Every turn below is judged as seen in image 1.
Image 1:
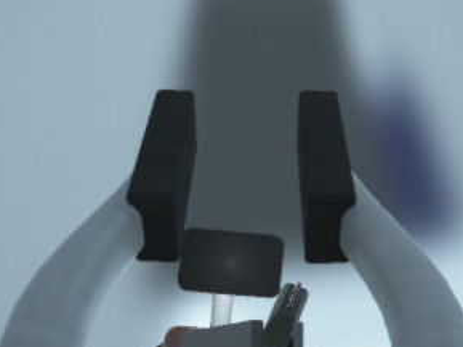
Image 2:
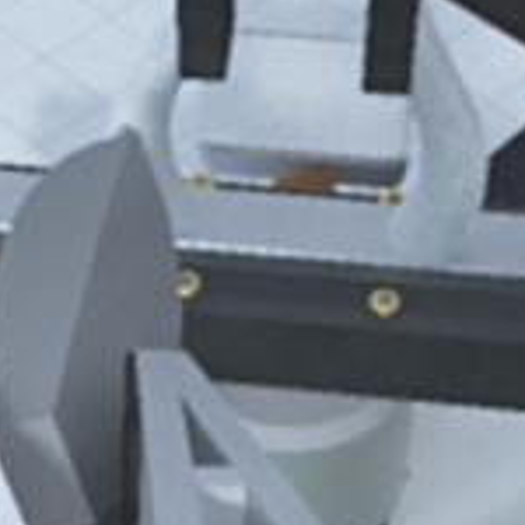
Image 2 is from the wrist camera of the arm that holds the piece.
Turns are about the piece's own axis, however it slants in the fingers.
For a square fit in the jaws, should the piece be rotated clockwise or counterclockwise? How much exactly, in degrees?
21 deg counterclockwise
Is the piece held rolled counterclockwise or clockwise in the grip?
Clockwise
